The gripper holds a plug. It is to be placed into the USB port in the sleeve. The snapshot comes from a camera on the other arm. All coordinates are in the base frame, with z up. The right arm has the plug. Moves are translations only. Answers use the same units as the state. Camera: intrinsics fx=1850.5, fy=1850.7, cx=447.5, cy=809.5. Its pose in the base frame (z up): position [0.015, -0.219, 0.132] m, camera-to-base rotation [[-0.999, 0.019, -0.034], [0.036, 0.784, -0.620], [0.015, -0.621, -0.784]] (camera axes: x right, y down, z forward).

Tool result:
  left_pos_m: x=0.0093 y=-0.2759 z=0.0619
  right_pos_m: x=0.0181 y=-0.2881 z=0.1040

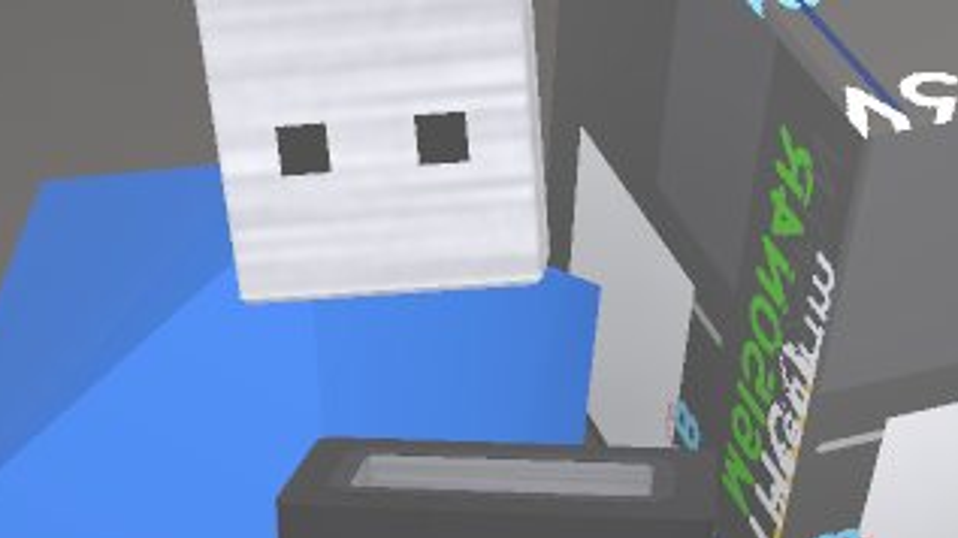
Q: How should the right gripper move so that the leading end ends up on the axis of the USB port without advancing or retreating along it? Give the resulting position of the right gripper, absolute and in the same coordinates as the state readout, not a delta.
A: x=0.0138 y=-0.2874 z=0.1043
